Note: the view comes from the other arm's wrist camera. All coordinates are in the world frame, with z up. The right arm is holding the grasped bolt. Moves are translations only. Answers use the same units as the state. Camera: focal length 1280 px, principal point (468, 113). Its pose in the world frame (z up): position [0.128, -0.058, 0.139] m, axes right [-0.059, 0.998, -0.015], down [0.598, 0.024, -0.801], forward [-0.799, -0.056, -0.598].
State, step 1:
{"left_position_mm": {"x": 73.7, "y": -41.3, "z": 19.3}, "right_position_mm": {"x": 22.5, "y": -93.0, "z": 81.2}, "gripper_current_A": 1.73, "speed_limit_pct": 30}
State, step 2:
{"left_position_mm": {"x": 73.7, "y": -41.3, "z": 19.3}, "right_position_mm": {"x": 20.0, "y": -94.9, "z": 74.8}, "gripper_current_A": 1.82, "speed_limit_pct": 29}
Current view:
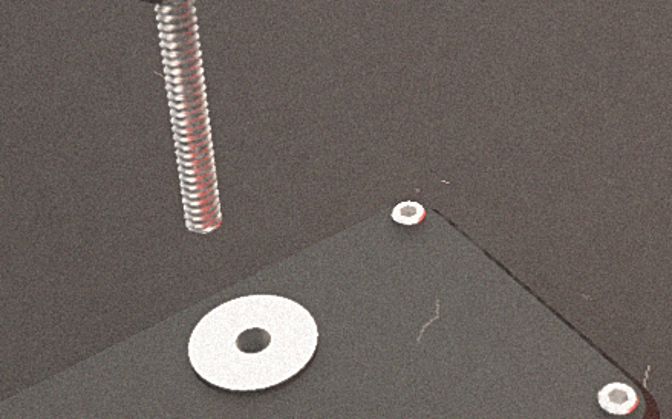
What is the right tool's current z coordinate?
74.8

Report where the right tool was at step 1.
{"x": 22.5, "y": -93.0, "z": 81.2}

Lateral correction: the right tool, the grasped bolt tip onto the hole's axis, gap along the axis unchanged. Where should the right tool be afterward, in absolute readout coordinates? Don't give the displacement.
{"x": 16.5, "y": -92.7, "z": 74.8}
